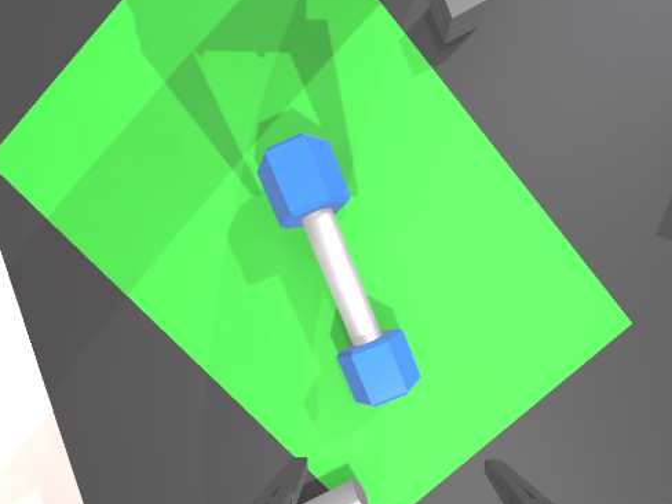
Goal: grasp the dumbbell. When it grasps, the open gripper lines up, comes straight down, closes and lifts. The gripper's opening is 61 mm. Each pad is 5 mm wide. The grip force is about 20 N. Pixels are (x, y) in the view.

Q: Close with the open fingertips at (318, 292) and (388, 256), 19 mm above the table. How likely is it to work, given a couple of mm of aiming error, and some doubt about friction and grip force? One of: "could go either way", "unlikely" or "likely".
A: likely
